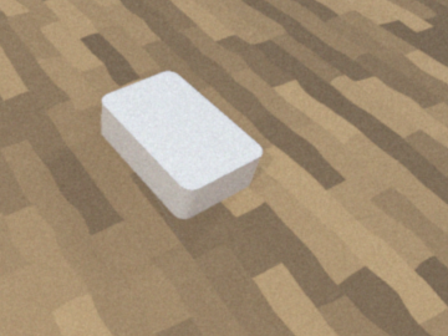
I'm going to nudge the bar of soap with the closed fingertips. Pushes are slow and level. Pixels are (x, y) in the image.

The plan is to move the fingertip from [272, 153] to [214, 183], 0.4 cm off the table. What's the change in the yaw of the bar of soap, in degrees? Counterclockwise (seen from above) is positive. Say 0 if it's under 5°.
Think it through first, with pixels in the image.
In the image, it goes mostly left.
The center of mass is at [175, 139]. Projected to the push's height, it's at [173, 149].
The push's line passes below the center of mass.
Pushing left, below the center of mass, turns it clockwise.
Answer: -26
